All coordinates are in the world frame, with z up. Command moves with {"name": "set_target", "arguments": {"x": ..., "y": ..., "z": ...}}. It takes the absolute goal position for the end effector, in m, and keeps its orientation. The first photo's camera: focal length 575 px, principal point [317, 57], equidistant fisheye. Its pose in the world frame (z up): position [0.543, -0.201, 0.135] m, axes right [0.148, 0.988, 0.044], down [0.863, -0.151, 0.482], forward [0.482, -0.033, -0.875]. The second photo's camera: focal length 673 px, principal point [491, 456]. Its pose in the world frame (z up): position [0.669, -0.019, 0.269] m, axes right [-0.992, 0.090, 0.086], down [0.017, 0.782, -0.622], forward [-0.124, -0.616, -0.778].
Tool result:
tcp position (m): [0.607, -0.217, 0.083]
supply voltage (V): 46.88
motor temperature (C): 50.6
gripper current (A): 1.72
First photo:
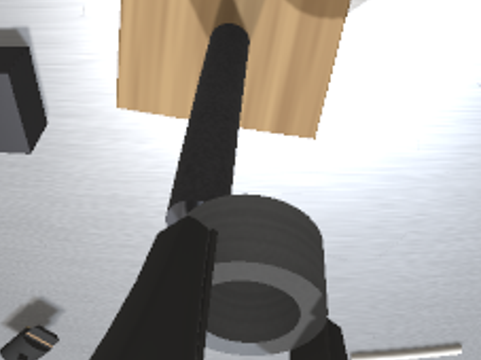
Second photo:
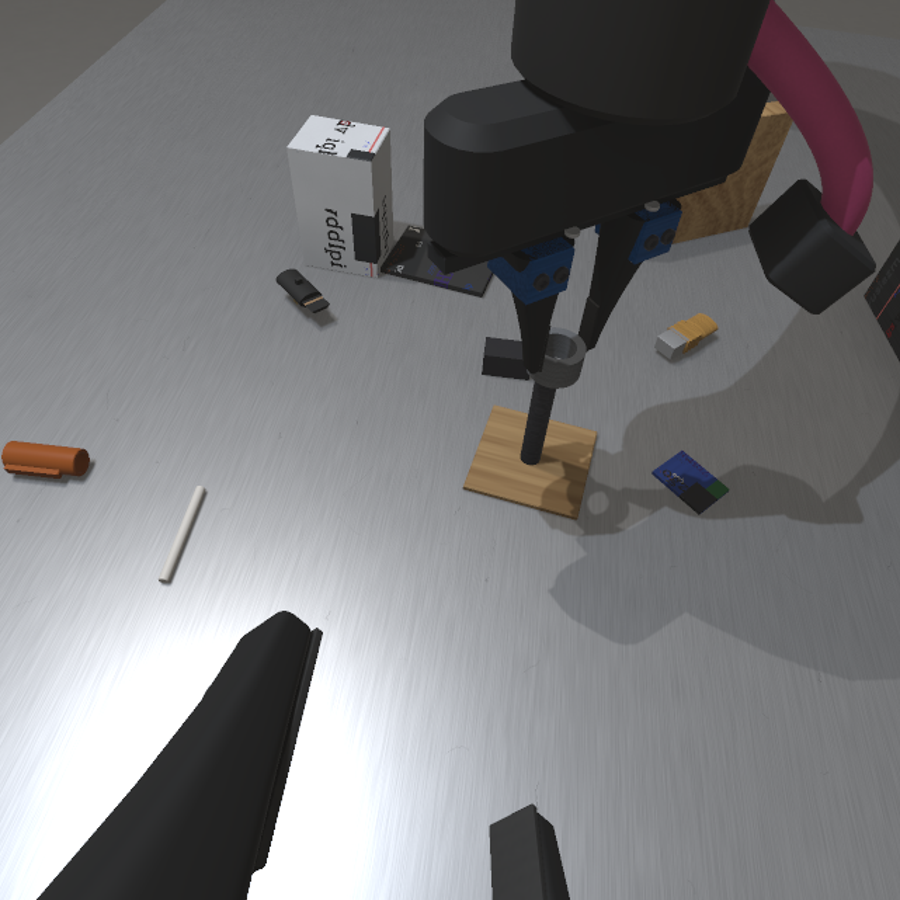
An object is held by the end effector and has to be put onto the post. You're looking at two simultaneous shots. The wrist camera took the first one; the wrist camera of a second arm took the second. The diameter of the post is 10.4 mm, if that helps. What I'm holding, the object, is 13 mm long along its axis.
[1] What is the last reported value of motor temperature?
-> 50.6 C
